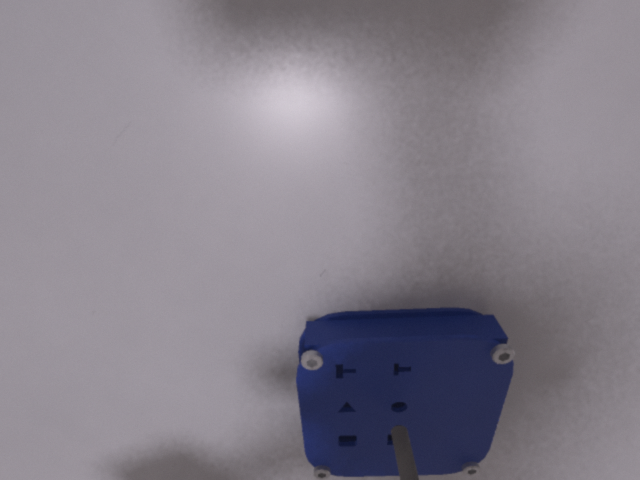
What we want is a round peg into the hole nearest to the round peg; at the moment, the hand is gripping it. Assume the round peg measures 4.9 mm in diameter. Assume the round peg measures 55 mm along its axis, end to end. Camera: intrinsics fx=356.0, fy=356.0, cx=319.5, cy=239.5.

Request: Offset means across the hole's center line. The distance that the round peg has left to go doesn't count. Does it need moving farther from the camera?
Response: No.
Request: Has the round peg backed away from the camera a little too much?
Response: Yes
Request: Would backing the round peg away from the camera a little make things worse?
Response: Yes
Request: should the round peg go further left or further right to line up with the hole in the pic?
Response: further right
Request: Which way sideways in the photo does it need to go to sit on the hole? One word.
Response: right
